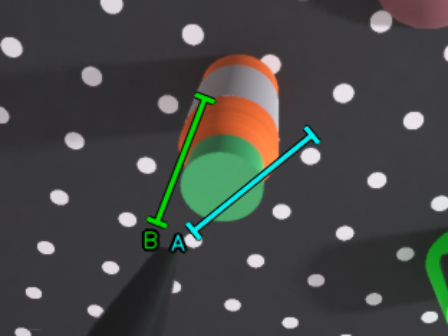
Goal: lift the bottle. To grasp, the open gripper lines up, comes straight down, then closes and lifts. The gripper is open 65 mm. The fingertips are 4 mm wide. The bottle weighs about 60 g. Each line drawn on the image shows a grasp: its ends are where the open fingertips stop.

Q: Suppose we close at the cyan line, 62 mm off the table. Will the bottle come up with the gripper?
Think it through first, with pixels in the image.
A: Open fingertips: (193, 230) and (311, 135)
Way in: clear.
The fingers overlap it by 20 mm from their tips.
They meet a corner or a slope.
That's too steep for friction to hold.
Answer: No
